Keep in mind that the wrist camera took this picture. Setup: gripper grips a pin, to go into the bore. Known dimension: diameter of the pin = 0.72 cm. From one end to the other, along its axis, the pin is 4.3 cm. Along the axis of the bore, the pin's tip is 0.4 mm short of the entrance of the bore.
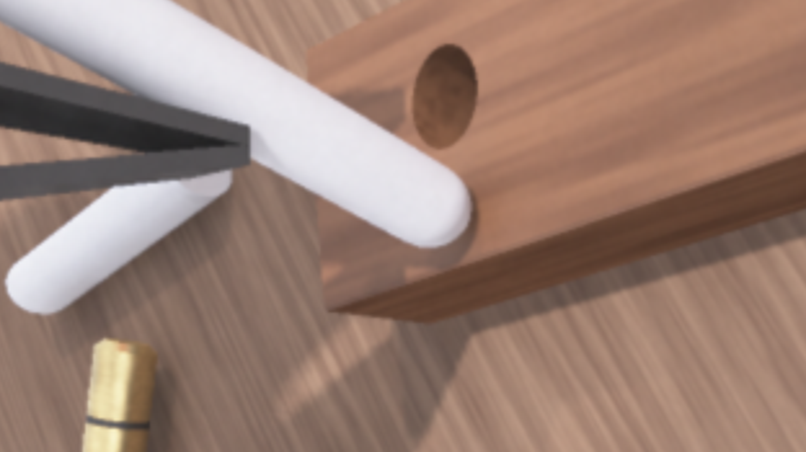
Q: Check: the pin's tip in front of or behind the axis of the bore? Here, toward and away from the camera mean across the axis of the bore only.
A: In front

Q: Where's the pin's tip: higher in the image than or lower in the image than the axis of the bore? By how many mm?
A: Lower, 10.4 mm

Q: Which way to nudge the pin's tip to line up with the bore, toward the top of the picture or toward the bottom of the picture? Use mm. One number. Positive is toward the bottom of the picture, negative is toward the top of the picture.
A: -10.4

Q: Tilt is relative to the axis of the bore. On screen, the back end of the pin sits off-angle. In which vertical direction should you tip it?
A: Down

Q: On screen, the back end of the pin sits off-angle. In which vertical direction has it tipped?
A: Up

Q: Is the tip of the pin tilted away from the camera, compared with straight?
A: No

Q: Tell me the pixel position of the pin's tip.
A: (460, 224)

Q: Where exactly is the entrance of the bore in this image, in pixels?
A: (444, 96)

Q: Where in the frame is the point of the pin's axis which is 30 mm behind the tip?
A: (102, 19)

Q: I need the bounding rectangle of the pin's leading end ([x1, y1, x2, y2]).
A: [447, 207, 473, 240]

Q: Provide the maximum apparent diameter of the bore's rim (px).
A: 106 px

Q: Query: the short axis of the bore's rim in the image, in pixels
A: 64 px

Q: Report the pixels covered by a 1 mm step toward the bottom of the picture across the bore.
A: 11.5

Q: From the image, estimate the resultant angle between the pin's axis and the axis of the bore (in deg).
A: 18 degrees
